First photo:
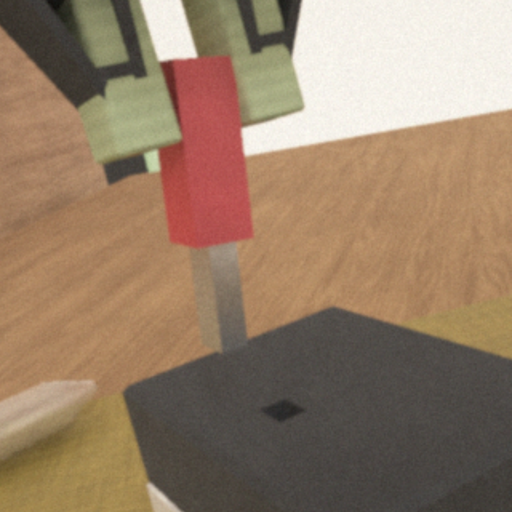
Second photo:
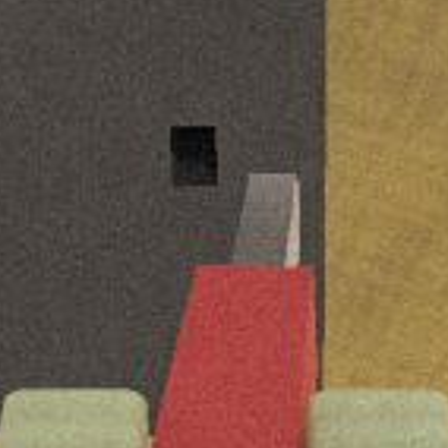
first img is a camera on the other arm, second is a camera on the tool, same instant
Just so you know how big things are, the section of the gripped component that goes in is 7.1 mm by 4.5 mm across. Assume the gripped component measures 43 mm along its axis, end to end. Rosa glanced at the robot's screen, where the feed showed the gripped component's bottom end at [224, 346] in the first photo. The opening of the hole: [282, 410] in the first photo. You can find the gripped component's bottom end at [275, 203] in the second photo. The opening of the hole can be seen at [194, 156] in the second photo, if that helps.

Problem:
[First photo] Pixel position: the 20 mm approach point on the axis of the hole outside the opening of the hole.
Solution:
[255, 299]
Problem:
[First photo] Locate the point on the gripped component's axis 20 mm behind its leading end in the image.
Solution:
[208, 218]
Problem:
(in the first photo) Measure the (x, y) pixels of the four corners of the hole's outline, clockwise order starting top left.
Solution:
[258, 410], [284, 399], [306, 410], [280, 422]
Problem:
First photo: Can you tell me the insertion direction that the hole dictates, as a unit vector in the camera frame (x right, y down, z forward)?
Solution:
[0.19, 0.94, 0.28]
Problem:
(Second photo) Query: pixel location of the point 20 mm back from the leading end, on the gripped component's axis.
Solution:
[254, 342]
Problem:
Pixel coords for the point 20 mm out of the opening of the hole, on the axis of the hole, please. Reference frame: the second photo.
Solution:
[186, 266]
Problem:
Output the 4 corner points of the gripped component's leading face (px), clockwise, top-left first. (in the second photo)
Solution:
[250, 171], [297, 171], [300, 235], [254, 235]
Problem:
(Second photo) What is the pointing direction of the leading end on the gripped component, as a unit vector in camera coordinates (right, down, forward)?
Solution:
[0.13, -0.35, 0.93]
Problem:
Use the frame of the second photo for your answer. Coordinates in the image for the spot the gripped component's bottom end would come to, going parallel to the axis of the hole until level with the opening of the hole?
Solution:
[270, 123]
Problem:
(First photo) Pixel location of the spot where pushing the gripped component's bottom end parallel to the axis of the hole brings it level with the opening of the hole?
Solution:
[248, 437]
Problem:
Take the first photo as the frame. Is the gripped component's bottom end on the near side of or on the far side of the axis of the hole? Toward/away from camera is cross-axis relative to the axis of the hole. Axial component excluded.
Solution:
near side
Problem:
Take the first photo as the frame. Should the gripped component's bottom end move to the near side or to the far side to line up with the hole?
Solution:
far side
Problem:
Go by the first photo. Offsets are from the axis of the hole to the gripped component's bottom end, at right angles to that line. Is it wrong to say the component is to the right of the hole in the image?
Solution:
Yes
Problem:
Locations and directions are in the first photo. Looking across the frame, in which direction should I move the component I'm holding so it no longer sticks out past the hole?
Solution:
To the right.
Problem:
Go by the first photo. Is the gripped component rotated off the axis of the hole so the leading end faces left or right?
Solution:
left
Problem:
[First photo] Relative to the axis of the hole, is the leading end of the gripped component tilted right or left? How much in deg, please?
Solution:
7 degrees left
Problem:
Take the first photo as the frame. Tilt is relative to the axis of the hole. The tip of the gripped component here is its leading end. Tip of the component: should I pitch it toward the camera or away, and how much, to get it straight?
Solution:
Away, 2°
